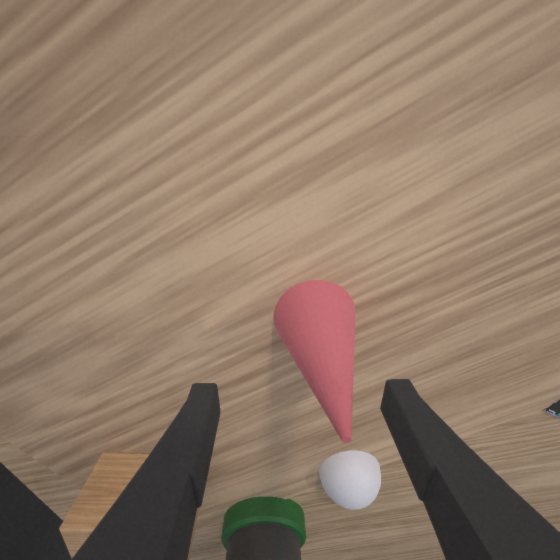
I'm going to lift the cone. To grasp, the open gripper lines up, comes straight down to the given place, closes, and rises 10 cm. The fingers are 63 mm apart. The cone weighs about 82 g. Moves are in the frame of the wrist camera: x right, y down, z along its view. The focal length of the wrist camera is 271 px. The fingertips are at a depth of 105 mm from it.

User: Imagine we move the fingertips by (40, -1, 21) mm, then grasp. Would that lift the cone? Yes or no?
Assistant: No
